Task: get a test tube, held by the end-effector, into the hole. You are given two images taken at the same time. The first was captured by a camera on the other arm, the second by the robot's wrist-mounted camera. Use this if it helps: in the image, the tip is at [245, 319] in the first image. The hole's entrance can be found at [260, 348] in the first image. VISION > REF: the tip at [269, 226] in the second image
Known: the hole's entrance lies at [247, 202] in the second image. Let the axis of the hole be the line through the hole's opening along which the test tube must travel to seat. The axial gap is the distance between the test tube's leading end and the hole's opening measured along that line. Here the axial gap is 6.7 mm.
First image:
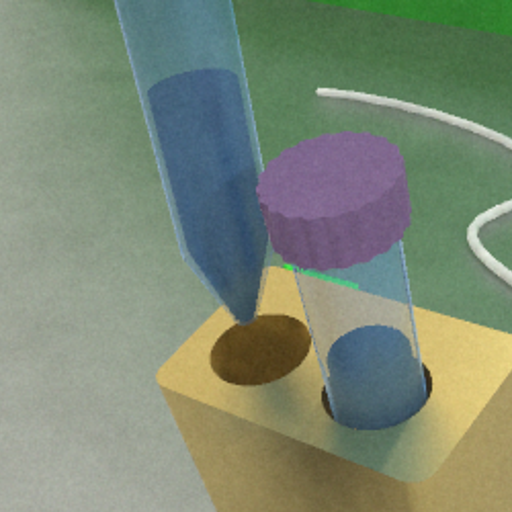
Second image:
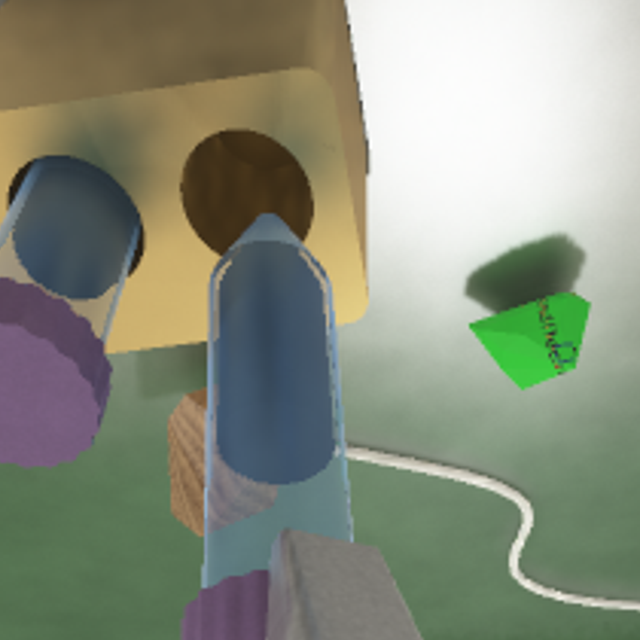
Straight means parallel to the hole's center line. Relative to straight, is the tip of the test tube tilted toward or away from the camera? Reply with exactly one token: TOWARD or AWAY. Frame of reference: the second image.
TOWARD
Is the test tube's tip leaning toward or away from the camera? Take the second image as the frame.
It's leaning toward the camera.
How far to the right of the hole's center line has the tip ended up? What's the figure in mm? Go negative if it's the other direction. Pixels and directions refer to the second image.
5
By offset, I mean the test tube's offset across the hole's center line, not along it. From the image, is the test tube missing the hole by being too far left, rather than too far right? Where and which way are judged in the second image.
No
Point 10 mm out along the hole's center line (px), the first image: [250, 319]
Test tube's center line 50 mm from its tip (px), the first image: [201, 125]
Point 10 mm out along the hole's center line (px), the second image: [243, 226]
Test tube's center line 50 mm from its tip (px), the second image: [275, 408]
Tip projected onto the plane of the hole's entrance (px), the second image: [271, 210]
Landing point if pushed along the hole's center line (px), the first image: [252, 338]
